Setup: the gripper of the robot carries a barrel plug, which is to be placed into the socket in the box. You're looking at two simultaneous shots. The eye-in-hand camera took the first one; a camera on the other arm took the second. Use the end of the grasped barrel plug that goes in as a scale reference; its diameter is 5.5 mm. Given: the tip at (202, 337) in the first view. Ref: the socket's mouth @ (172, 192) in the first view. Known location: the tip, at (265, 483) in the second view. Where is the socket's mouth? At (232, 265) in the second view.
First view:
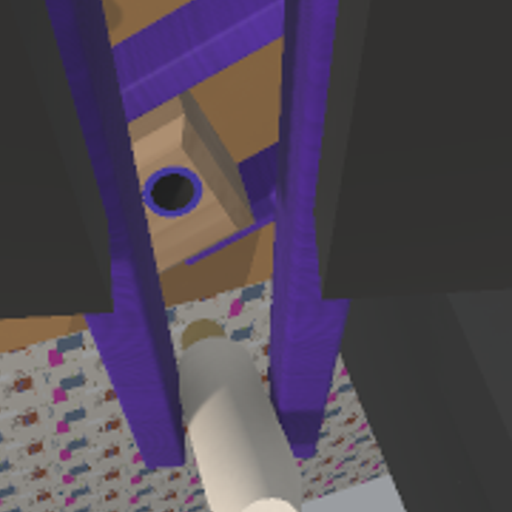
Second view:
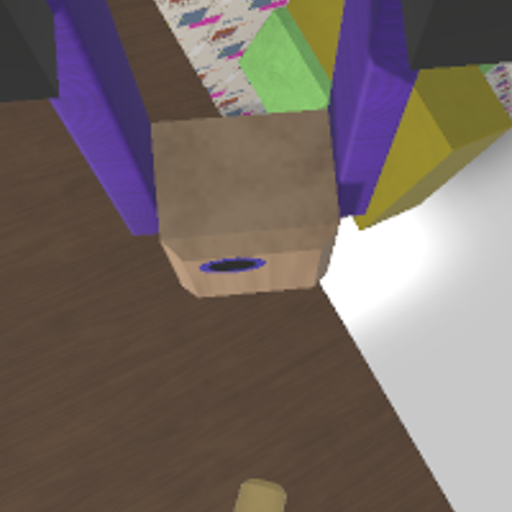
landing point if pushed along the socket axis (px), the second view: (245, 267)
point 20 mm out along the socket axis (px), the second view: (247, 433)
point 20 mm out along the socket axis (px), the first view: (199, 292)
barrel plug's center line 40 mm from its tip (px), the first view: (259, 503)

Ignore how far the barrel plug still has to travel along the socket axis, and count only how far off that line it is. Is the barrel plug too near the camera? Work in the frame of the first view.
No

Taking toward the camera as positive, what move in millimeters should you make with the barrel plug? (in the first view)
1.9 mm
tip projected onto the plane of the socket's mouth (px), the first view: (168, 205)

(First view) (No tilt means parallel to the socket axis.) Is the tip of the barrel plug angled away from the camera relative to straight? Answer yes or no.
yes

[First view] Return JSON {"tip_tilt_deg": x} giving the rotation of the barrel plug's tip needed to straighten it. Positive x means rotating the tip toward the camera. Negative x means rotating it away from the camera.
{"tip_tilt_deg": 21.1}
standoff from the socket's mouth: 25.8 mm

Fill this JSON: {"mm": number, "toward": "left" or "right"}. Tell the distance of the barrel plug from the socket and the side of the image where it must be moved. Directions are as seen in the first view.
{"mm": 1.1, "toward": "right"}

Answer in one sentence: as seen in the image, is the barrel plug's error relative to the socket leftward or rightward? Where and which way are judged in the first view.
Its error is leftward.

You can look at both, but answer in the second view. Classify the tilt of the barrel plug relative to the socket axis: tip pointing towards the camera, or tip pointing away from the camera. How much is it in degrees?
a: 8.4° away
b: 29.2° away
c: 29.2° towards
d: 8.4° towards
a

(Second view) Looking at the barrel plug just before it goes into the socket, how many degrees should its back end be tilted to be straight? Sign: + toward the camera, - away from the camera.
-8.4°
